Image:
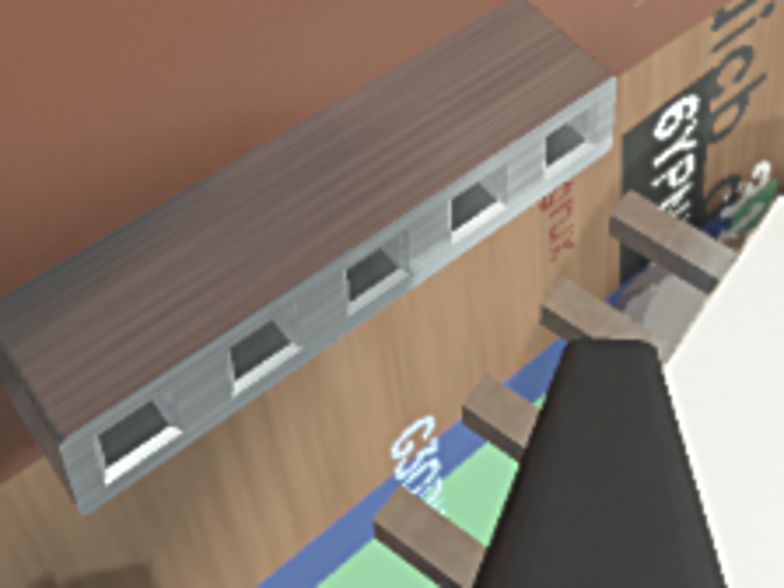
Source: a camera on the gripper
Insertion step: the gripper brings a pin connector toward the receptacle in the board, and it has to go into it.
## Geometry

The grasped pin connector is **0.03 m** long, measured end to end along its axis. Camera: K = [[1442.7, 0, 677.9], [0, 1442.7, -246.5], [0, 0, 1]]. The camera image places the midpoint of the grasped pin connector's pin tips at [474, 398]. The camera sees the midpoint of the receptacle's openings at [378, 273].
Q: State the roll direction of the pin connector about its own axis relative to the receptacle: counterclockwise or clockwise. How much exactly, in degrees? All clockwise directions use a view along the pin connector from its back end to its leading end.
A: 2° counterclockwise
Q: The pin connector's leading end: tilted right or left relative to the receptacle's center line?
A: Left
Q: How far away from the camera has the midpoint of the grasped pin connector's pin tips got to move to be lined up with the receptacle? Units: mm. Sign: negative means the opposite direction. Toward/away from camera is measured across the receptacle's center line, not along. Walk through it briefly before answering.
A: Leading end at [474, 398], receptacle at [378, 273]
Gap along the axis ≈ 9.0 mm
Pushed straight in, it lands at [389, 299]
Its miss has a component of 27.0 px away from the camera
Scale that way ≈ 7.65 px/mm
Offset = 27.0 / 7.65 = 3.5 mm
Answer: -3.5
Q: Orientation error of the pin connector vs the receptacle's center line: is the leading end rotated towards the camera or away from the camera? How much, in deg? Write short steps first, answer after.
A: If it were straight, the pin connector would be seen about 66° from end-on
It's seen about 73° from end-on
Its back end leans 73 - 66 = 7° away from the camera, so its leading end points towards the camera
Answer: 7° towards
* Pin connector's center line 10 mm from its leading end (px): [610, 492]
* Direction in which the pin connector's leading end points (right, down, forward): [-0.85, -0.38, 0.37]
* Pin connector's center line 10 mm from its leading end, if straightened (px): [581, 522]
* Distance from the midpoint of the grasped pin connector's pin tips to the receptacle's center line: 3.6 mm
